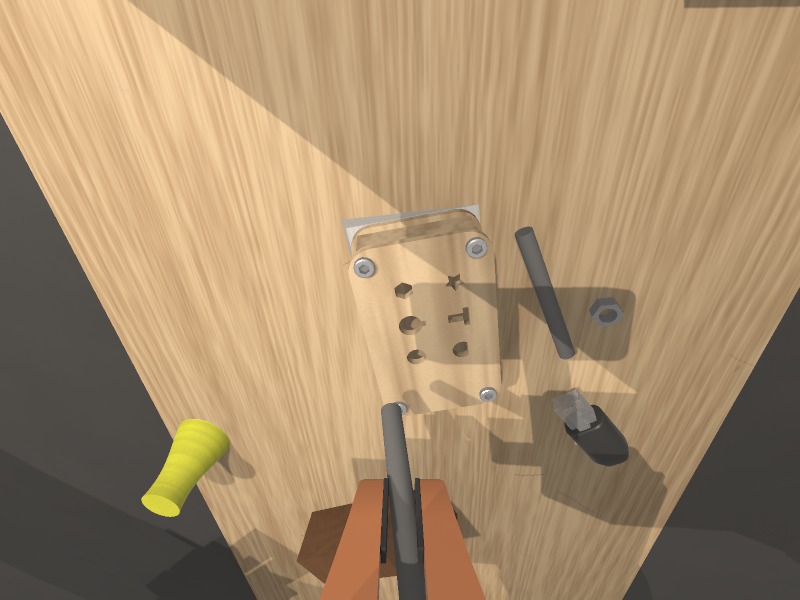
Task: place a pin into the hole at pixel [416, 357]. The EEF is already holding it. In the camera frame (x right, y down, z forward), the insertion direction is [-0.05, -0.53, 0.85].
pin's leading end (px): (390, 409)
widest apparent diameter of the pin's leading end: 20 px
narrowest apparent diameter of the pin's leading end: 14 px
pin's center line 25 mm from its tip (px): (399, 482)
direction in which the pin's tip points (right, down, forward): [-0.11, -0.54, 0.83]
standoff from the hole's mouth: 23.8 mm
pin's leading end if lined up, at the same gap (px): (423, 406)
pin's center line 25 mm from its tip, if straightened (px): (394, 481)
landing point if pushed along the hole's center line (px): (388, 360)
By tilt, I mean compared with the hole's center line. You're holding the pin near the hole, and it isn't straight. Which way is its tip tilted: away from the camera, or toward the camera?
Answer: toward
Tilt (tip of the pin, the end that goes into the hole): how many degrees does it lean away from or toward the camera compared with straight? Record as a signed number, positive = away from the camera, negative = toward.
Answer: -2°
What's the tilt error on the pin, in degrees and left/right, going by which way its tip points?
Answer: 3° left
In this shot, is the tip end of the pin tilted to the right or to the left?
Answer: It's tilted to the left.
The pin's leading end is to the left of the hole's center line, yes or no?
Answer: yes
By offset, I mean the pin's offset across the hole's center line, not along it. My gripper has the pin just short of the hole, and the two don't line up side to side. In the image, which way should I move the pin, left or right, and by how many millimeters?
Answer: Right, 10.1 mm
